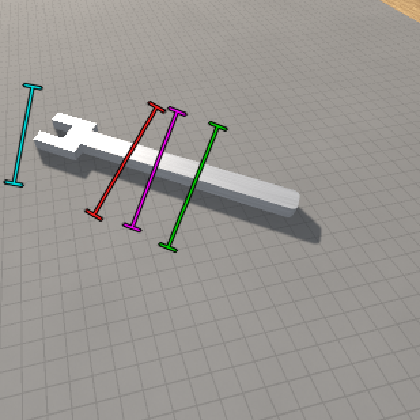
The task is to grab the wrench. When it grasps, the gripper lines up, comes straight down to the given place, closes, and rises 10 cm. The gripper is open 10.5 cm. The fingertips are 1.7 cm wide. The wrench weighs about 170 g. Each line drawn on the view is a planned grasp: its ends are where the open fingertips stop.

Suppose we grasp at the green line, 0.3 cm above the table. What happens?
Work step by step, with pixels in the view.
Open fingertips: (167, 247) and (217, 126)
Way in: clear.
The fingers overlap it by 0.6 cm from their tips.
Width at the pads: 1.3 cm
Once gripped, the pads press on it head-on.
Weight: about 170 g
Center of mass: (146, 159), 3.4 cm horizontally from the middle of where it's gripped
The pads can hold that.
Answer: It's held firmly, and lifts cleanly.
